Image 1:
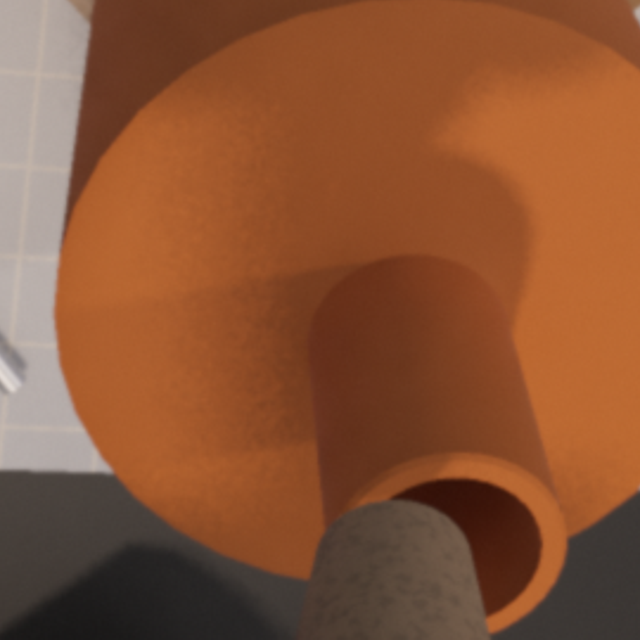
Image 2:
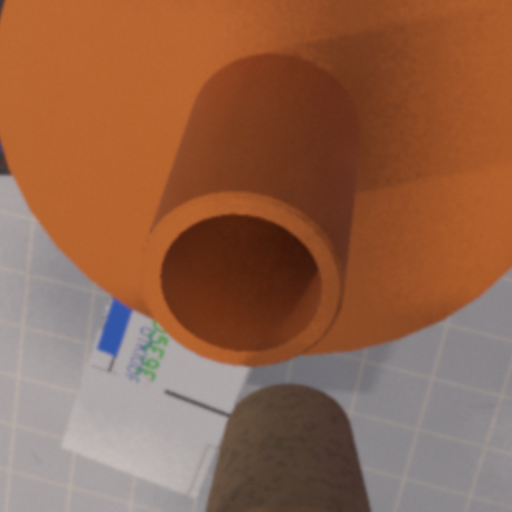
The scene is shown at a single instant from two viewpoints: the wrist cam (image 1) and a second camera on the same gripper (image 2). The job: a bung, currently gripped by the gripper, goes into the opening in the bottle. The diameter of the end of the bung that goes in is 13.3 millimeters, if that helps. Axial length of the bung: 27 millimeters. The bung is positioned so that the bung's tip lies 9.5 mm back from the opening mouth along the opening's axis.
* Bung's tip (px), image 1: (393,563)
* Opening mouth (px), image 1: (448,554)
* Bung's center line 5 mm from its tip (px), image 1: (393,616)
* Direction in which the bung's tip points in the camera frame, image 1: [0.00, -0.42, 0.91]
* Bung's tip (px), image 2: (288,435)
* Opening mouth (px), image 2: (240,284)
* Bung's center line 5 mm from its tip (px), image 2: (288,478)
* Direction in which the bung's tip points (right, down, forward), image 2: [0.00, -0.42, 0.91]
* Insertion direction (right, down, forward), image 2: [0.10, -0.41, 0.91]
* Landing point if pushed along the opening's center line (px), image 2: (298,363)
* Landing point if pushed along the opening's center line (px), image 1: (380,472)

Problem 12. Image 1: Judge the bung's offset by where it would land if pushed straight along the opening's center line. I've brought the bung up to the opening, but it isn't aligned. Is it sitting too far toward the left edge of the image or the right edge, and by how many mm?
The left edge, 4 mm

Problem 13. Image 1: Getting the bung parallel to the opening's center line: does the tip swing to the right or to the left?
Left

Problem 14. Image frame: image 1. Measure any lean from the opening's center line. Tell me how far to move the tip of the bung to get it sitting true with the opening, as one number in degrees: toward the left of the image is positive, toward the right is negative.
5.5°

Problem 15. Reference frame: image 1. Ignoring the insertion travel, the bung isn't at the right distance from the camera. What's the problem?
It's too close to the camera.

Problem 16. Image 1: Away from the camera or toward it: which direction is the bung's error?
Toward the camera.
